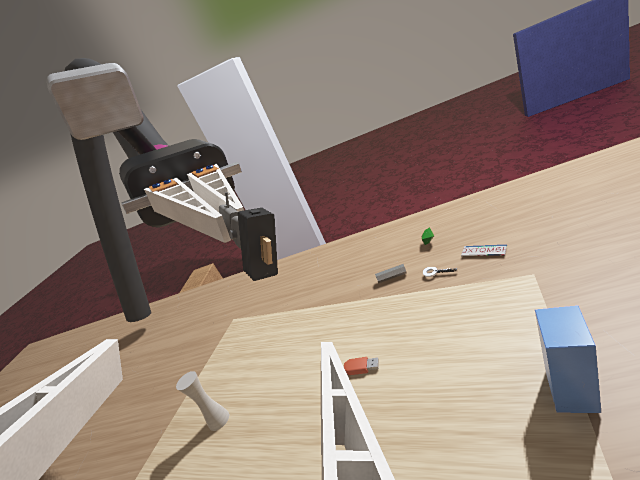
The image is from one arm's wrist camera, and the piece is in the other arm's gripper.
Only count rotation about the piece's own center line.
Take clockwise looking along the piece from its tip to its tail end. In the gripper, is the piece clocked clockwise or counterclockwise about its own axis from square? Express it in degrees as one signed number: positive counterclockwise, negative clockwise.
-13
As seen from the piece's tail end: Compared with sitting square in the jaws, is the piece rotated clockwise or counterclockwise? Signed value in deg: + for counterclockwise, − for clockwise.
13
